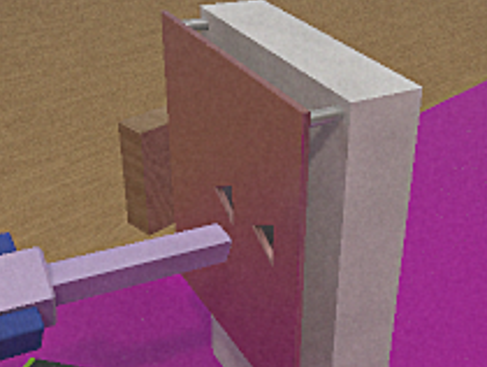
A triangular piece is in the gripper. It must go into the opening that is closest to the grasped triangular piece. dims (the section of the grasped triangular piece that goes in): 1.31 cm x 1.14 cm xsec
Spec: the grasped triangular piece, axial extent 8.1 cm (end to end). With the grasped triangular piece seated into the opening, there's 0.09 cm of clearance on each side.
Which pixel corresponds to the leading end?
(226, 241)

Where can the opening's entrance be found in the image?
(265, 238)

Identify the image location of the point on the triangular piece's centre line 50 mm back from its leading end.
(70, 280)

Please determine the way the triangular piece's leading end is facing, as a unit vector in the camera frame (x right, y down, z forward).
[0.86, -0.20, 0.48]

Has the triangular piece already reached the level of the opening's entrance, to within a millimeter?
No

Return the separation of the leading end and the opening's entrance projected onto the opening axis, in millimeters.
15.0 mm

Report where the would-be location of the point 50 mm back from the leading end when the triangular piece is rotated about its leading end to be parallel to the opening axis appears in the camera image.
(73, 287)

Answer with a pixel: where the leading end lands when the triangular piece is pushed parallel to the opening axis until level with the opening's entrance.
(265, 229)

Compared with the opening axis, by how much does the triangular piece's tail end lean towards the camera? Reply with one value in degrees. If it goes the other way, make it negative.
-4

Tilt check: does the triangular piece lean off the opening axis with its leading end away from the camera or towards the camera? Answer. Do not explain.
Towards

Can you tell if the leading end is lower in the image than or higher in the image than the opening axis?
Higher

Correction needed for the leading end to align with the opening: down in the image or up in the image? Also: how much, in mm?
Down, 3.1 mm

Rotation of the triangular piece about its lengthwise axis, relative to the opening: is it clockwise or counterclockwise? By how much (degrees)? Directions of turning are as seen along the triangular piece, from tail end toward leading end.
Hard to tell from this view: probably between 28 degrees clockwise and 0 degrees. A closer look or another angle would help.

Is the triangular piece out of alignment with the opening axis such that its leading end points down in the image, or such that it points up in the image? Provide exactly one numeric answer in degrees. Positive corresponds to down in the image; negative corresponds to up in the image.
3

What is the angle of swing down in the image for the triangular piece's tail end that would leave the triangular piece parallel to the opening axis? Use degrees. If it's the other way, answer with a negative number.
3
